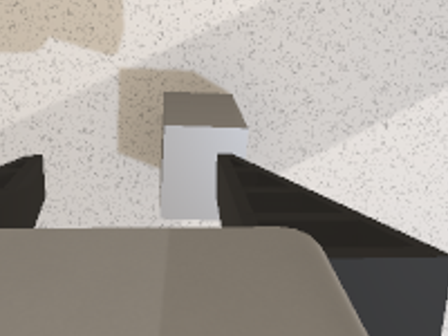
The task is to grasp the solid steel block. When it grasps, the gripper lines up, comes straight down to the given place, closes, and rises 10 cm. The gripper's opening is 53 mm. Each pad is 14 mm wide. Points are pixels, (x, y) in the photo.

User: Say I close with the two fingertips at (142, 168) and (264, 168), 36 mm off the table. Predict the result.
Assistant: It's held firmly, and lifts cleanly.
